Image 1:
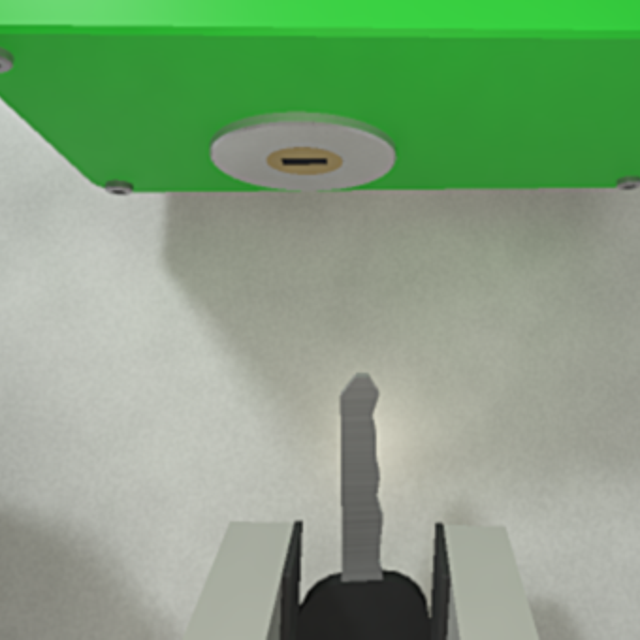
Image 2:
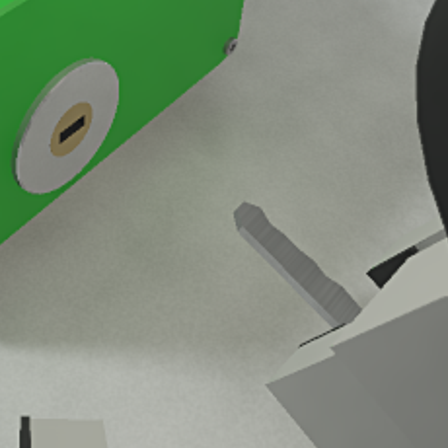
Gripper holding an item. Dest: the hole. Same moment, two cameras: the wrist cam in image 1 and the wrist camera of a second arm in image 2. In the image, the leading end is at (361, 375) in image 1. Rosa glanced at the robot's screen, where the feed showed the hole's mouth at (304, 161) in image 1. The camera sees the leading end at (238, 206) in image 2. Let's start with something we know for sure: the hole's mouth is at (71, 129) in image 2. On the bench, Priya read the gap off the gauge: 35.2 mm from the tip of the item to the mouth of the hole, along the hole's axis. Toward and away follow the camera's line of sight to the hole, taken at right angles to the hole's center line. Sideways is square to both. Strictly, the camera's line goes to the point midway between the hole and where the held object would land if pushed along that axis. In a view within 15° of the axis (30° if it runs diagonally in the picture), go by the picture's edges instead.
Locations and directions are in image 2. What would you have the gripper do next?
Tilt the item's tail end 13° up in the image and 17° towards the camera, pivoting on its leading end. Move the item 5.0 mm down in the image and 8.6 mm towards the camera. Then slide it straight in.
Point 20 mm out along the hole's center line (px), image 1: (302, 277)
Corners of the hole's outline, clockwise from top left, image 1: (280, 158), (326, 157), (328, 164), (283, 165)
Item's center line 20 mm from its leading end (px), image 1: (362, 497)
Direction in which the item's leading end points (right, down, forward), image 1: [0.00, -1.00, -0.05]
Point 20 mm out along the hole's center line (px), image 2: (148, 179)
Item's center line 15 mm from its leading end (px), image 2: (297, 265)
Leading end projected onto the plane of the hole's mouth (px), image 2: (101, 119)
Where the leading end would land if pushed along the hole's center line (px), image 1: (360, 169)
